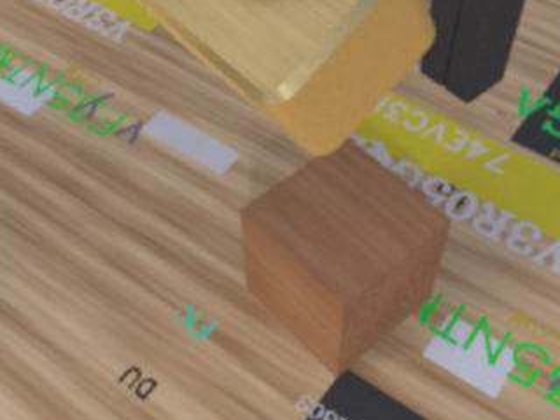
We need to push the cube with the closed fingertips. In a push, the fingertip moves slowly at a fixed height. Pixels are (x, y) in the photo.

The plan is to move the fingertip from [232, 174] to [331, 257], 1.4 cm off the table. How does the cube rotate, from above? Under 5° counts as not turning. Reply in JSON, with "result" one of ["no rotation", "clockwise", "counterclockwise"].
{"result": "no rotation"}
